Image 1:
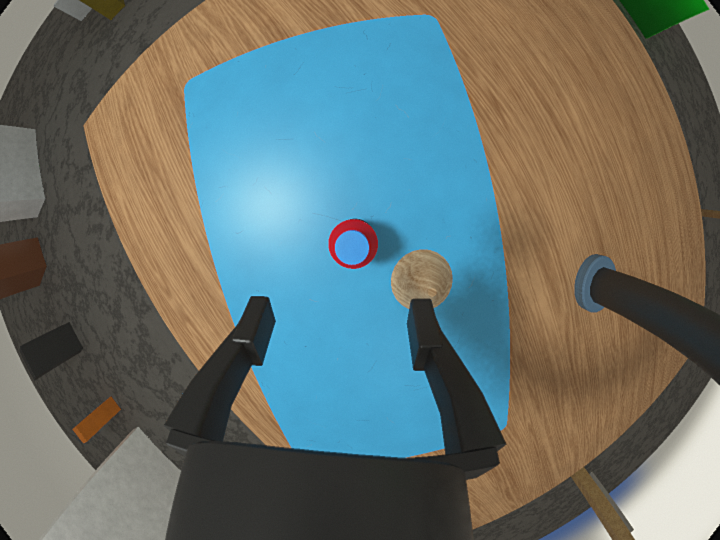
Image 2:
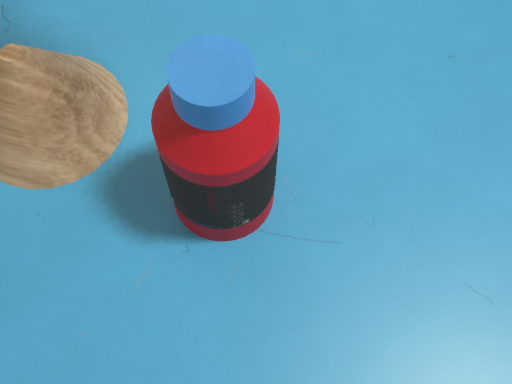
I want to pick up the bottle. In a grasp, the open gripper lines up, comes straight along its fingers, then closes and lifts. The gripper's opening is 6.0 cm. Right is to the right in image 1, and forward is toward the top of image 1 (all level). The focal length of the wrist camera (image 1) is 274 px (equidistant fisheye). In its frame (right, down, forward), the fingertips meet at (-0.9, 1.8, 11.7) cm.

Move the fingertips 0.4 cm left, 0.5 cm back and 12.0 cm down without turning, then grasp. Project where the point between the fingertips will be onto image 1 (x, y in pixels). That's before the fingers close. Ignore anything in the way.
(346, 268)

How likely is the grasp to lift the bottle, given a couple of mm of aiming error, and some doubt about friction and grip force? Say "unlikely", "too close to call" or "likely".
unlikely

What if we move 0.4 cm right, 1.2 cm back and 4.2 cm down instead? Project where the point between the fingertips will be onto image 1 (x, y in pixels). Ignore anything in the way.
(353, 306)

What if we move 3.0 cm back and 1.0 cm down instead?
(342, 360)

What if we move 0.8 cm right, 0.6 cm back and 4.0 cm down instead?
(358, 297)

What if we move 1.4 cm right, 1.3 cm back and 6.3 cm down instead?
(368, 297)

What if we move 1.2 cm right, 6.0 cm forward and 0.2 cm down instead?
(366, 170)

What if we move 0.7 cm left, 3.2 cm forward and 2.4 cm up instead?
(311, 244)

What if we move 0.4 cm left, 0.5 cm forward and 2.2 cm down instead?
(335, 287)

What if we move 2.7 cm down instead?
(343, 294)
